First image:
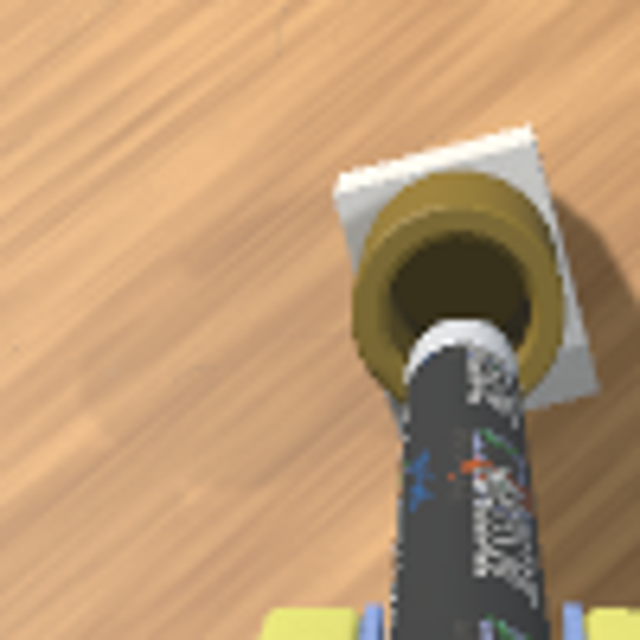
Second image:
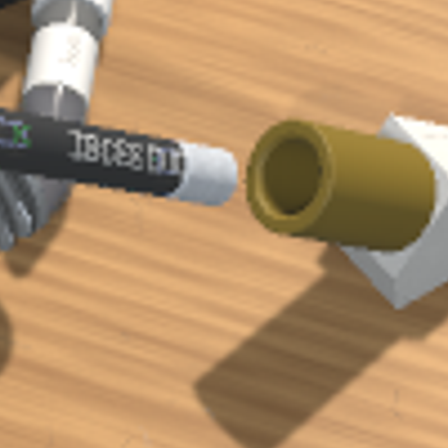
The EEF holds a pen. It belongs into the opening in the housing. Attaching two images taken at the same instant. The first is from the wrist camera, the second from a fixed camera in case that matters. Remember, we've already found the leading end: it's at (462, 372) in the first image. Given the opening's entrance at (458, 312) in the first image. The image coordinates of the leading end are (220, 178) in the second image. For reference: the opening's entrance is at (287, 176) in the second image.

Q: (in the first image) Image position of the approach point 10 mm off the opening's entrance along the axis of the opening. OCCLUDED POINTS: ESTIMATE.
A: (457, 330)
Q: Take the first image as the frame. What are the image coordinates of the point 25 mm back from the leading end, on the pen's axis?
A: (464, 427)
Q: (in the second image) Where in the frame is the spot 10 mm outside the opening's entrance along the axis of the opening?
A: (248, 169)
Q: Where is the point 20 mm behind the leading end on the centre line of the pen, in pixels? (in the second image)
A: (138, 163)
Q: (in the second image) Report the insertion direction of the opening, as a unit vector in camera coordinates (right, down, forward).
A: [0.61, 0.12, 0.78]
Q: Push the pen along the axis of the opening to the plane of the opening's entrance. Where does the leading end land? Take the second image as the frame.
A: (277, 189)
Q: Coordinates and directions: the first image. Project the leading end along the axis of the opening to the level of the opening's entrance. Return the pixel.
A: (463, 344)
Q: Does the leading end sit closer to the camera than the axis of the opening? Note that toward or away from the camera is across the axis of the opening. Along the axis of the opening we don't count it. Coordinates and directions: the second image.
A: no
